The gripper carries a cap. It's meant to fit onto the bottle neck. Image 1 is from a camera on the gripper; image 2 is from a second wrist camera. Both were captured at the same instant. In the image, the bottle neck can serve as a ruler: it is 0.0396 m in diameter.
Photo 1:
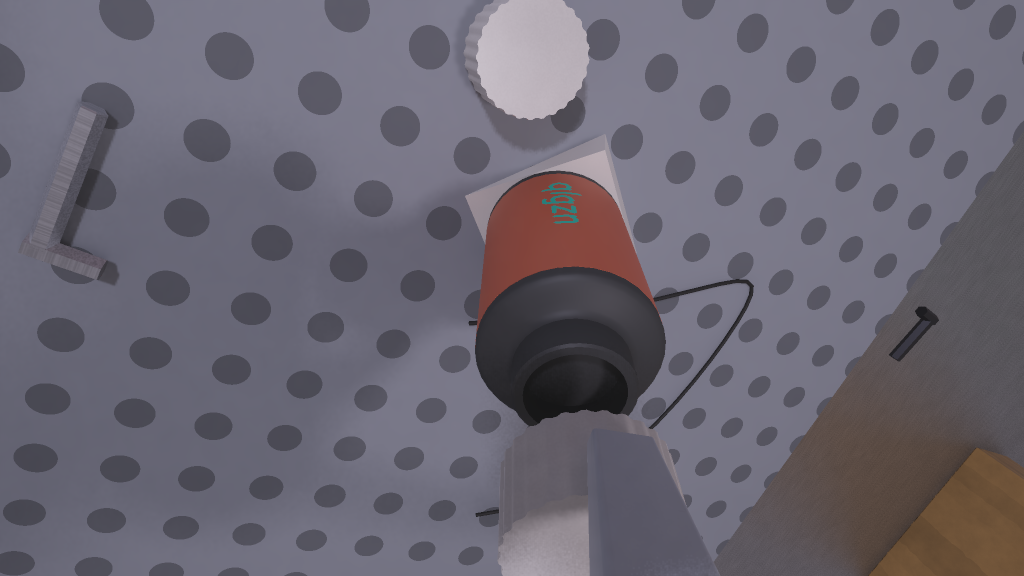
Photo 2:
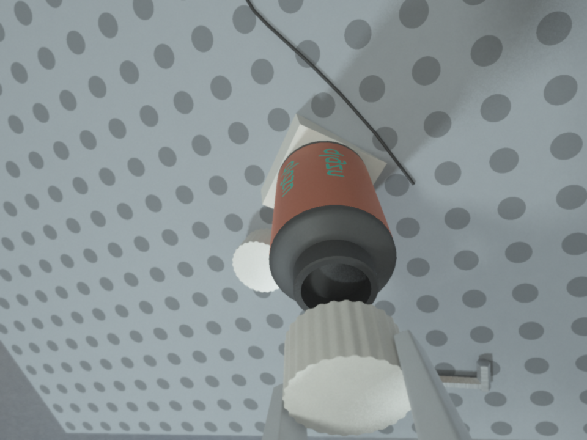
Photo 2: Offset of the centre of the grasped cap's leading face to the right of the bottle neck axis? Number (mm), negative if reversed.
-0.1
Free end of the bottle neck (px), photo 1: x=575, y=395
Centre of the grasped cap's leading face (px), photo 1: x=585, y=472
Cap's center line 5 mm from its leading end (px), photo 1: x=587, y=488
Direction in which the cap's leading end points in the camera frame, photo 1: [0.01, -0.53, 0.85]
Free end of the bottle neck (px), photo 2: x=335, y=291
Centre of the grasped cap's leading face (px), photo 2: x=342, y=342
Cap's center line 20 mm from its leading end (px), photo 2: x=347, y=388
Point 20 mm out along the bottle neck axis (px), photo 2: x=340, y=324
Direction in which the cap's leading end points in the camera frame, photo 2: [0.01, -0.53, 0.85]
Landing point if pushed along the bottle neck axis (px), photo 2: x=335, y=291
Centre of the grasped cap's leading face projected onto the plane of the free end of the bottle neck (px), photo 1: x=575, y=395
